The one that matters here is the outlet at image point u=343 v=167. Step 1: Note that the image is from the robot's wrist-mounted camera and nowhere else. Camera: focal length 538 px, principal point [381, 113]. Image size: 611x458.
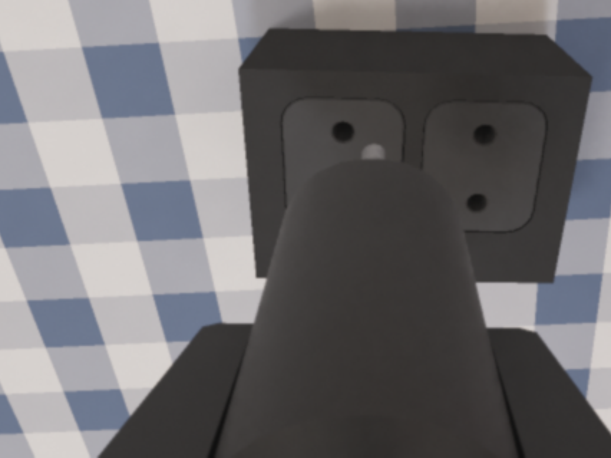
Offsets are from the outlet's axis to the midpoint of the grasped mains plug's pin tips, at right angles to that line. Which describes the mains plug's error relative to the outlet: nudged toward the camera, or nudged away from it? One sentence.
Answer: It's nudged toward the camera.
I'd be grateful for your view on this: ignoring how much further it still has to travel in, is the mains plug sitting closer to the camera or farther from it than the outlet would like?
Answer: closer
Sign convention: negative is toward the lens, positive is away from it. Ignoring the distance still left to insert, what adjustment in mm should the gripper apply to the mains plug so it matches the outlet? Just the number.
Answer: 12
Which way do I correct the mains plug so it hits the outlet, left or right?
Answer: left
